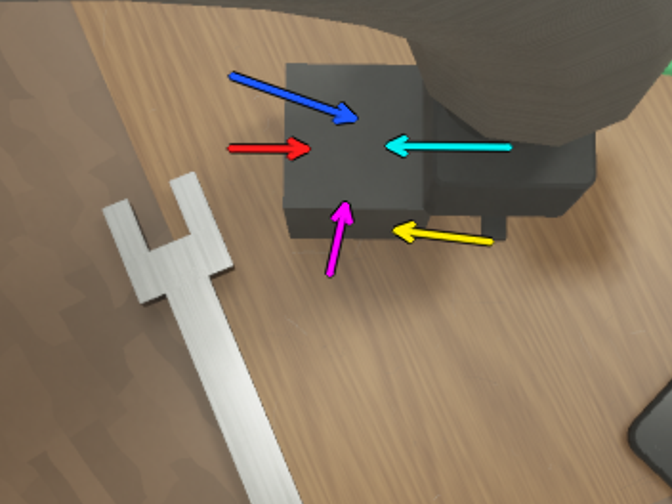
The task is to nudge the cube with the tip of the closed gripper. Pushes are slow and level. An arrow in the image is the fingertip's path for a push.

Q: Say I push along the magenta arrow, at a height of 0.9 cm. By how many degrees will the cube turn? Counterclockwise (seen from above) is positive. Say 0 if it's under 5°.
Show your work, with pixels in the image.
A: The push goes from [329, 273] to [345, 205].
In the image, it goes mostly up.
The center of mass is at [357, 156]. Projected to the push's height, it's at [356, 169].
The push's line passes through the center of mass.
Pushing up, through the center of mass, slides it with almost no turn.
Answer: 0
